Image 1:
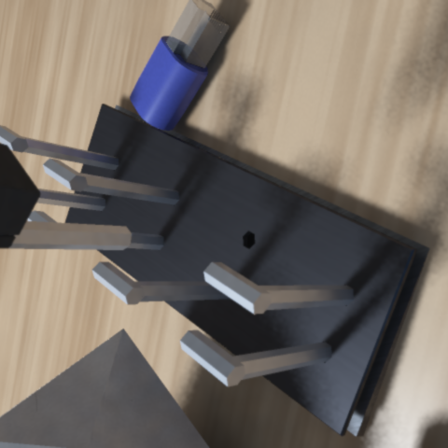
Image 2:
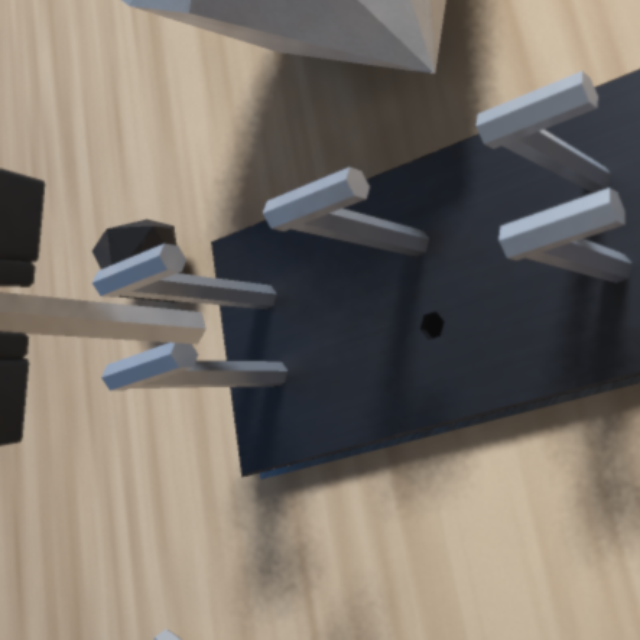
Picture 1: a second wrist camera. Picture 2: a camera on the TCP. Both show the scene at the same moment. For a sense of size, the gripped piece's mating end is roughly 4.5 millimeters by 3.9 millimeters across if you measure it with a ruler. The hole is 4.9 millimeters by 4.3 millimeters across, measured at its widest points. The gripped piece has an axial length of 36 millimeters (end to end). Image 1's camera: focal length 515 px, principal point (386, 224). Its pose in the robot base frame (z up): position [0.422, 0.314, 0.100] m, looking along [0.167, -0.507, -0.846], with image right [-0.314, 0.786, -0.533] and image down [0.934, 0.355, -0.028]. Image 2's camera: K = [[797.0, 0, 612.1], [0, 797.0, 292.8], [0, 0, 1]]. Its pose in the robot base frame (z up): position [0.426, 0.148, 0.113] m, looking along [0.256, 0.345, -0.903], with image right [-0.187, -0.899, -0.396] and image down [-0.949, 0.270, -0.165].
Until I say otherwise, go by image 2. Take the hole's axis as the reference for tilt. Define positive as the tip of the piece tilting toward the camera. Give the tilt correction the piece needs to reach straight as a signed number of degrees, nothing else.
-3
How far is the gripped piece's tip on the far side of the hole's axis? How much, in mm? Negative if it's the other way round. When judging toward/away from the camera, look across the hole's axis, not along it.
+7
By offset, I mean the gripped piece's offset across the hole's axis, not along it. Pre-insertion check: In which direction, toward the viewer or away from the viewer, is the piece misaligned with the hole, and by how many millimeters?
Away from the viewer, 7 mm
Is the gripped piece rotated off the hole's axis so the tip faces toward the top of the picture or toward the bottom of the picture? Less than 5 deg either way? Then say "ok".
ok
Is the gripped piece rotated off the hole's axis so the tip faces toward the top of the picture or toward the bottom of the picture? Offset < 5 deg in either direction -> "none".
none
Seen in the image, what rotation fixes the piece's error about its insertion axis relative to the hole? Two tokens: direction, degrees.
anticlockwise 17
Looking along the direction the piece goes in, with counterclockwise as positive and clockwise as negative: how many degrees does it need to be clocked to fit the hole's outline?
17°
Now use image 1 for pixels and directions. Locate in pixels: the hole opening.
(248, 239)
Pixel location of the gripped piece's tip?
(125, 238)
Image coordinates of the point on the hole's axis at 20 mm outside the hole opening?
(183, 233)
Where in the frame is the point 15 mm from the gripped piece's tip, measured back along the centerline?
(39, 235)
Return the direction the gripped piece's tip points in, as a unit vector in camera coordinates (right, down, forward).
[0.49, 0.06, 0.87]
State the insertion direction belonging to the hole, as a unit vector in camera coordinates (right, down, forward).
[0.51, 0.10, 0.86]
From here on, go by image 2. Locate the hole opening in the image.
(432, 325)
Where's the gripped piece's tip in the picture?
(195, 328)
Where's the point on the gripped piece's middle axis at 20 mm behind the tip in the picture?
(15, 313)
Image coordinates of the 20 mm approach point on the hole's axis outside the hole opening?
(347, 317)
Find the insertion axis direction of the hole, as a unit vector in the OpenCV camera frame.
[0.38, 0.09, 0.92]
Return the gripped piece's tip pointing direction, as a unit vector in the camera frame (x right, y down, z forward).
[0.42, 0.11, 0.90]
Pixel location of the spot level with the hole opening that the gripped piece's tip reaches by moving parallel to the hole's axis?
(394, 340)
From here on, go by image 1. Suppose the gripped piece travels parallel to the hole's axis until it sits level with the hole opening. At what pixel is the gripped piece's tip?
(269, 249)
